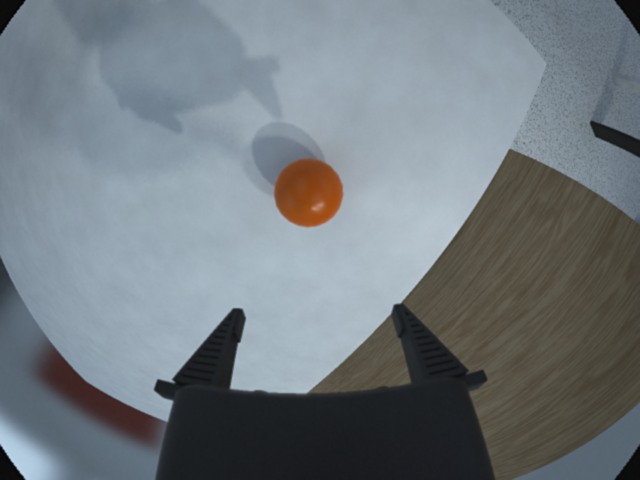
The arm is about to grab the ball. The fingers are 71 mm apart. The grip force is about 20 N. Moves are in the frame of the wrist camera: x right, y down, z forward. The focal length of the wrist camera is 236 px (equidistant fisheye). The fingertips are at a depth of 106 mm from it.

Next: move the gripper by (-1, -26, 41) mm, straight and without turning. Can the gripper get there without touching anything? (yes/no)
yes

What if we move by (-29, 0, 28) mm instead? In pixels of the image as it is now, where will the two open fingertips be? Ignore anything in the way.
(214, 296) and (329, 297)

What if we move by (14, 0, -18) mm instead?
(263, 328) and (434, 318)

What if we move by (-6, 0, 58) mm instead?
(260, 288) and (359, 286)

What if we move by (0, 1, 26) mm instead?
(258, 301) and (379, 297)

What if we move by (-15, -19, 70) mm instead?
(253, 261) and (346, 259)

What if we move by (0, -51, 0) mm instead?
(242, 206) and (393, 202)

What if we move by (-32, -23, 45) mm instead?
(219, 257) and (323, 255)

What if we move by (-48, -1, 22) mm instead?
(185, 294) and (296, 297)
